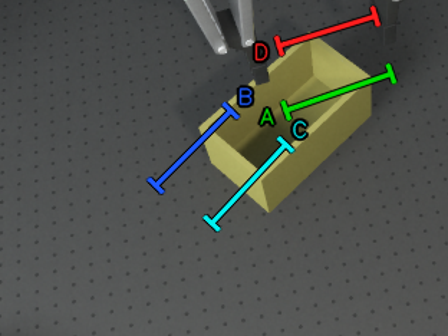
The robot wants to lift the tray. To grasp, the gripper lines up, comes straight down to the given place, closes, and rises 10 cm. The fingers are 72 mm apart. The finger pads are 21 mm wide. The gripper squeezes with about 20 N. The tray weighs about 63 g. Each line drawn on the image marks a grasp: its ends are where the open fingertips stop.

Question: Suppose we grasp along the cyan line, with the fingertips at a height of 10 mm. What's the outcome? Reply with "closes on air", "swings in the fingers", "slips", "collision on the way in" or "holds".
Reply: holds
